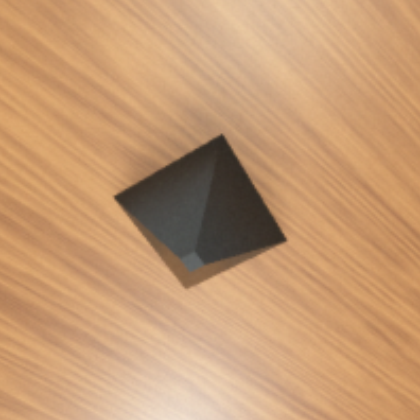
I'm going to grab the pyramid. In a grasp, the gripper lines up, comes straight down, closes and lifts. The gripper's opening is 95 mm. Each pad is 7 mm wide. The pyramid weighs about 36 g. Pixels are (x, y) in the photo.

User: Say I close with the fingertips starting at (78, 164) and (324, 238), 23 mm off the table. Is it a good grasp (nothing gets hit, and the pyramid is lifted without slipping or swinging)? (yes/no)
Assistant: no
